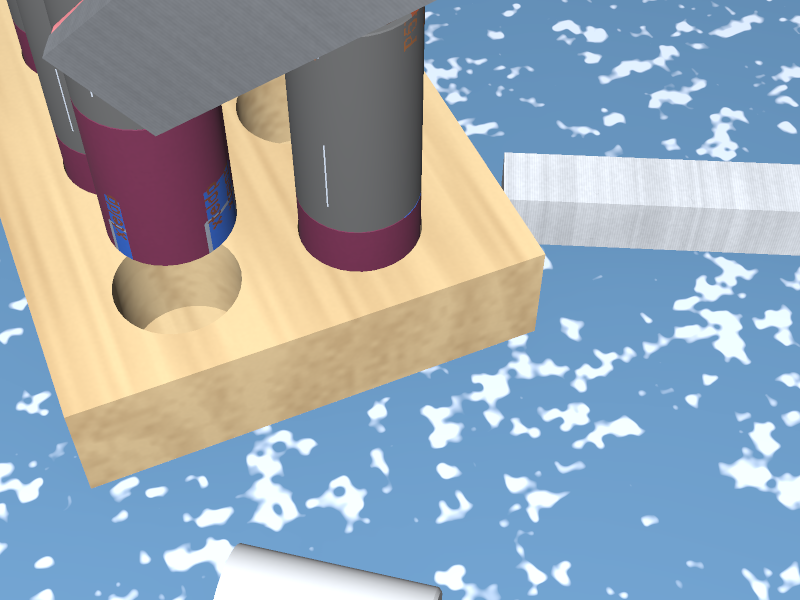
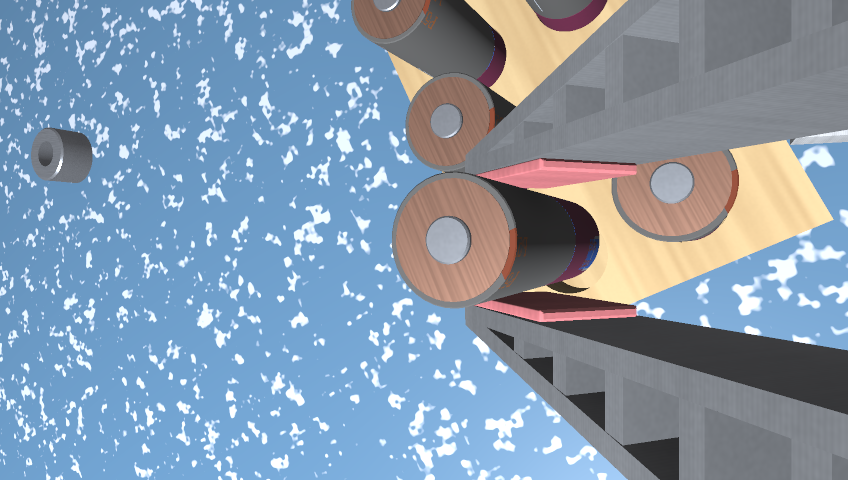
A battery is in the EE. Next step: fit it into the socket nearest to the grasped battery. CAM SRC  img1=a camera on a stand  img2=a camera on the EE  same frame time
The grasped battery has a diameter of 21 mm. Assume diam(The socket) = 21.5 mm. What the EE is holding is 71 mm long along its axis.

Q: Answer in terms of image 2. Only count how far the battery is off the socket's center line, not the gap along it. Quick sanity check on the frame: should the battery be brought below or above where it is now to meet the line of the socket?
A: Below
